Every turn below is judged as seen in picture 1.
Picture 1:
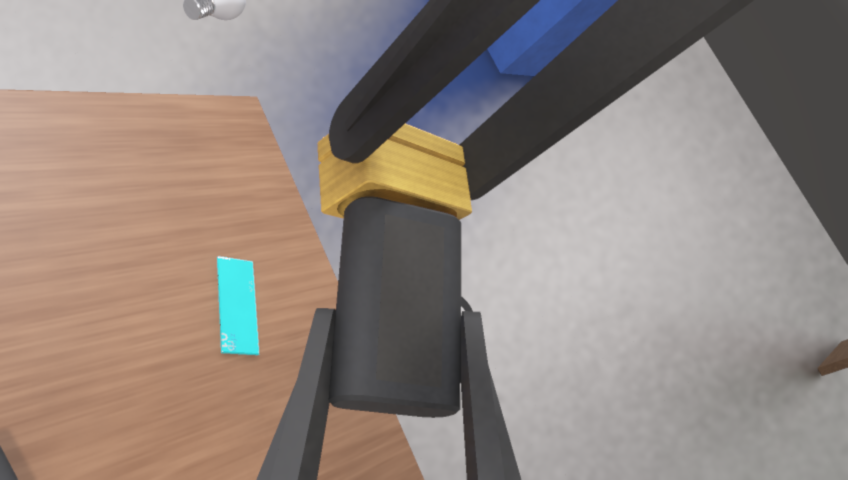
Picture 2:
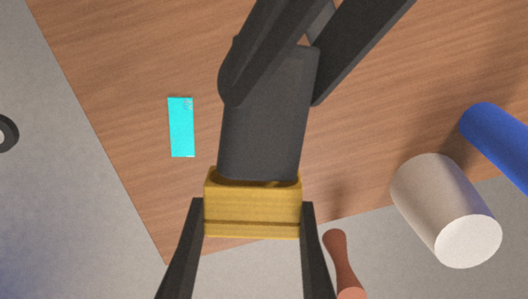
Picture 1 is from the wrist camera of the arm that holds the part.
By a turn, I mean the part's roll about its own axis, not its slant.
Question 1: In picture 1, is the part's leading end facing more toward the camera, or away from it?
away

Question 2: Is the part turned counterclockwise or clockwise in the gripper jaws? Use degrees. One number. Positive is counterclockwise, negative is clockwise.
-24
